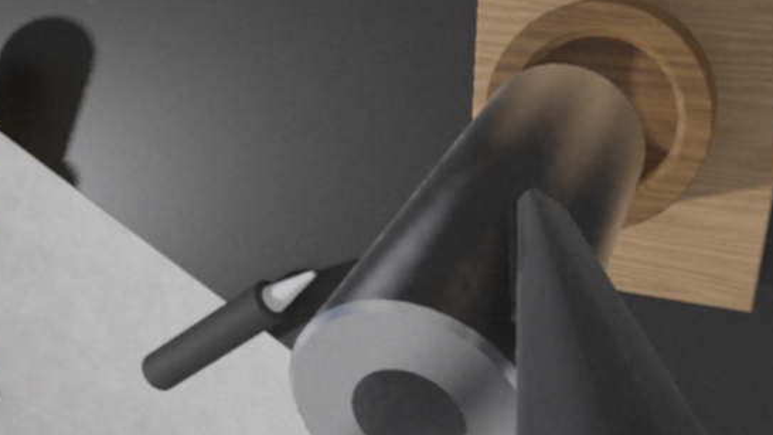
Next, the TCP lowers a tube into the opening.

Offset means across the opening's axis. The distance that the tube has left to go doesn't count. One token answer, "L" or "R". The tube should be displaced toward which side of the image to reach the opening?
R
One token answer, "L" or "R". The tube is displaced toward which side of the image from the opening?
L
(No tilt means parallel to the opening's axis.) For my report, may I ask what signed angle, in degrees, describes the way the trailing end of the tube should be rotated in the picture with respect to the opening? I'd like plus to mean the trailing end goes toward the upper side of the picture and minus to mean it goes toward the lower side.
+12°
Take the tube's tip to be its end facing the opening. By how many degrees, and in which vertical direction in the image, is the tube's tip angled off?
12° up
